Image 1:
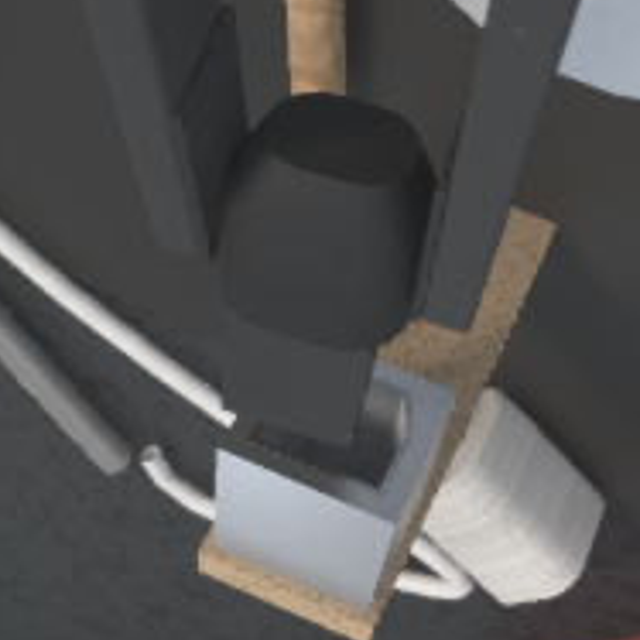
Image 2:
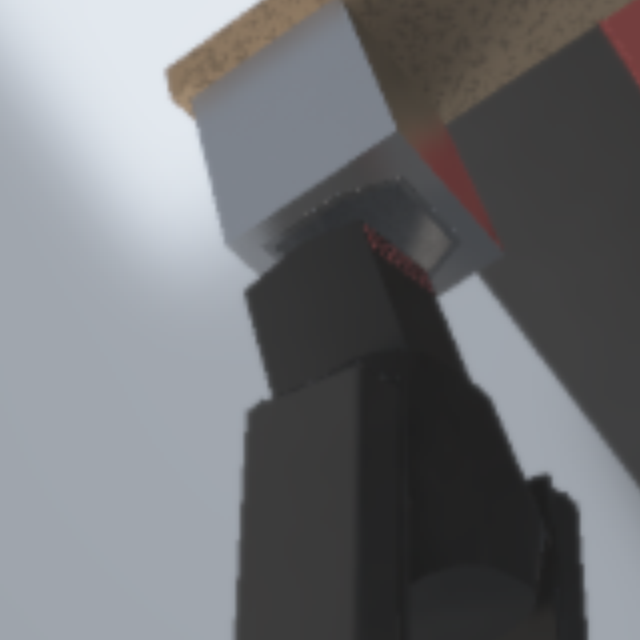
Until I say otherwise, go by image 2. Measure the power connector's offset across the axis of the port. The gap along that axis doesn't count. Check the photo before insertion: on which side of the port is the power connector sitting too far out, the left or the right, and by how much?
The left, 3.5 mm
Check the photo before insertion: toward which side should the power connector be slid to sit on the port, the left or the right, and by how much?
The right, 3.5 mm
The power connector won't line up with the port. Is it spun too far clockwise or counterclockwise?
It's spun 7.0° too far counterclockwise.
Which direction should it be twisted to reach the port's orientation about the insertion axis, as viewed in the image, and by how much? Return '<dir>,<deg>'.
clockwise,7.0
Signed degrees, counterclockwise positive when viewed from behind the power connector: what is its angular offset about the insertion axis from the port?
+7.0
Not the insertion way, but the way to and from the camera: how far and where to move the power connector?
3.6 mm farther from the camera
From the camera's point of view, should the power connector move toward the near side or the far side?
Toward the far side.
